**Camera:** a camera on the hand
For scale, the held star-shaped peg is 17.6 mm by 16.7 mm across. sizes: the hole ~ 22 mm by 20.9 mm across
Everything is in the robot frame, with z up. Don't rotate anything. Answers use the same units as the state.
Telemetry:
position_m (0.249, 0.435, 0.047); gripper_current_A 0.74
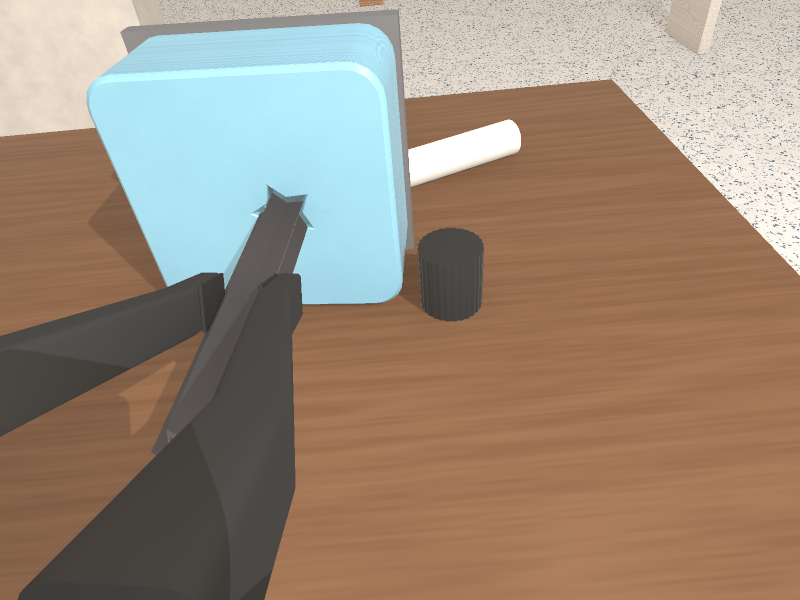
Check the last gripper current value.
0.74 A
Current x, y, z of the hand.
(0.249, 0.435, 0.047)
